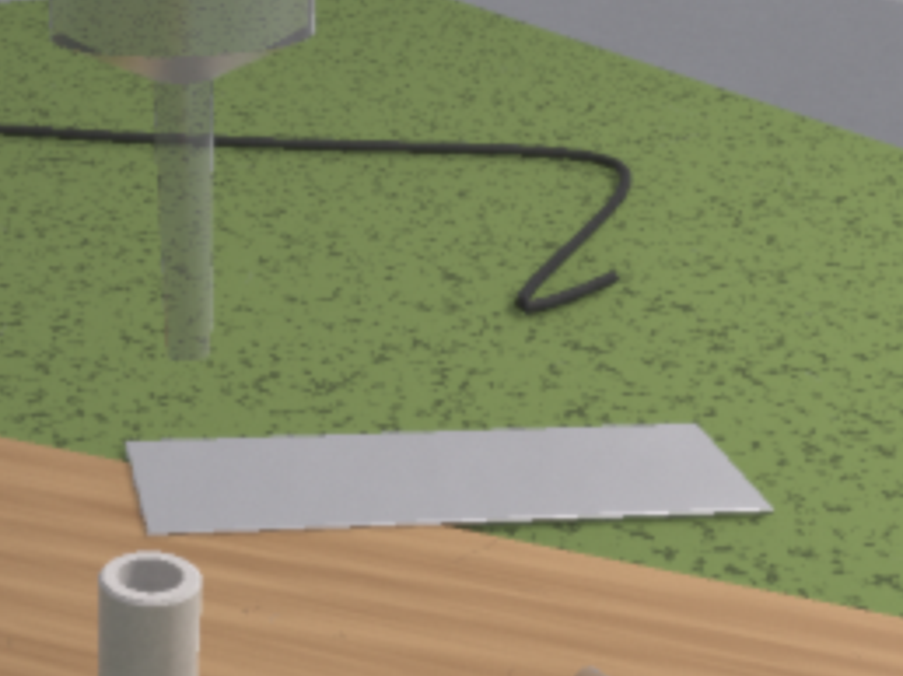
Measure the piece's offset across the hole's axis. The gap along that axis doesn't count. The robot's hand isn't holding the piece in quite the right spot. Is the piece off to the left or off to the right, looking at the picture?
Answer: It's off to the right.
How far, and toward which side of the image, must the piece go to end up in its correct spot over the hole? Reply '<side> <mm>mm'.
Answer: left 2.6mm
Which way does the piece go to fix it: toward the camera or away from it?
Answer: Away from the camera, 3.0 mm.
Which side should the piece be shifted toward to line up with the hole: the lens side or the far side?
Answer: the far side
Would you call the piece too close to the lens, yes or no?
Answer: Yes
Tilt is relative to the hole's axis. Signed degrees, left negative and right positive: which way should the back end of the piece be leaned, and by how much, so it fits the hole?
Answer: +3°
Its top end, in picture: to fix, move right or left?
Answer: right
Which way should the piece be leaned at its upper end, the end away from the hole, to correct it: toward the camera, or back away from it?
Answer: Toward the camera
